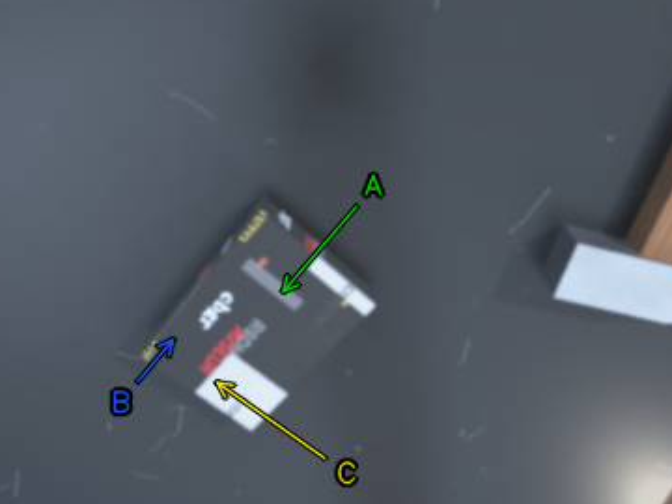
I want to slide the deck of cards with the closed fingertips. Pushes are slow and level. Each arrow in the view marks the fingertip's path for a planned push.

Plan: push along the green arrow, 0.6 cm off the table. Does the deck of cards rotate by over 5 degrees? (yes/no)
no
